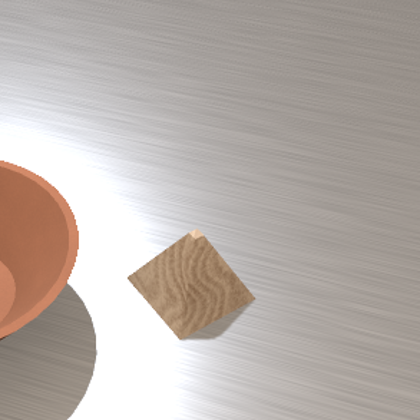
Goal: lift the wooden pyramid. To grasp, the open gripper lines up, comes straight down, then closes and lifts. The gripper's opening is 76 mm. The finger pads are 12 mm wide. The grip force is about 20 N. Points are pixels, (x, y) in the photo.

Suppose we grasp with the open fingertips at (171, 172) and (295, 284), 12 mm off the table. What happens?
The fingers miss it, and close on air.
